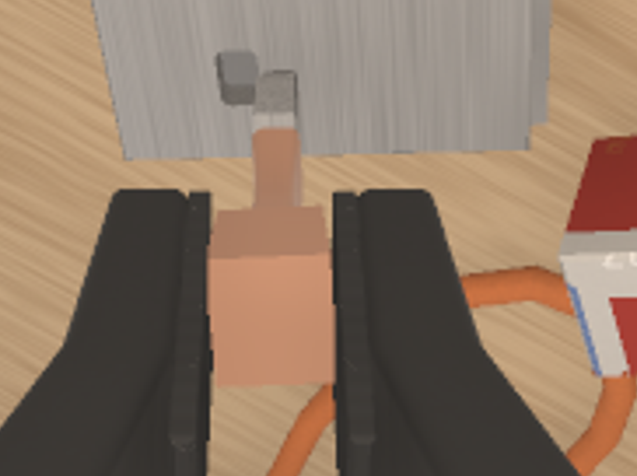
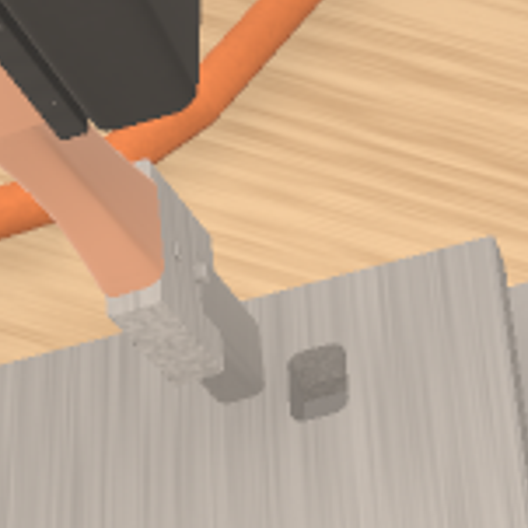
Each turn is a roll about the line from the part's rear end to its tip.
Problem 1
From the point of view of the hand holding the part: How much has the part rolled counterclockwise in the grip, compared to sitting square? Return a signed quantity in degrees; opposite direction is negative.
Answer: 4

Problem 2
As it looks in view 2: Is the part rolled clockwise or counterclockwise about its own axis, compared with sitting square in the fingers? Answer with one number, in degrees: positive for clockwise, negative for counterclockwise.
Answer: -4
